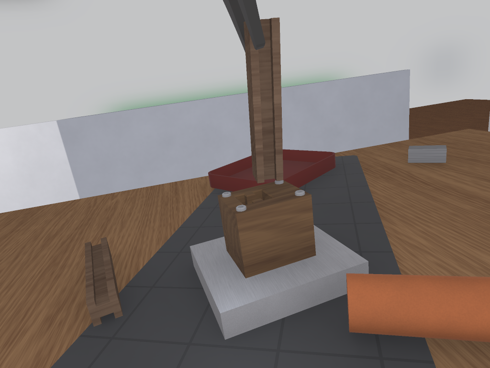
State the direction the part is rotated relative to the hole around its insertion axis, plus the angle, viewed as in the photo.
clockwise, 11°
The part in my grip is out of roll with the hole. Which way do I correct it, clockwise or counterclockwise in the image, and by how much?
Counterclockwise, by 11°.
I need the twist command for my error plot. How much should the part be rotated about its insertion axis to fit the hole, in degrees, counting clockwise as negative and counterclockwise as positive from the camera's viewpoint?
11°
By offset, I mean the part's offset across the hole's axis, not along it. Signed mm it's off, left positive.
-11.6 mm
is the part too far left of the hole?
no
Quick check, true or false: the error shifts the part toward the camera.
False
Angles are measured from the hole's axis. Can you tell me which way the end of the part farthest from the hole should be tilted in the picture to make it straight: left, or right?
Left
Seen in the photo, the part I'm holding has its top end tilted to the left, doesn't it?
No
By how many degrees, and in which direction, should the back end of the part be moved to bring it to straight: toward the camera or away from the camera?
5°, away from the camera
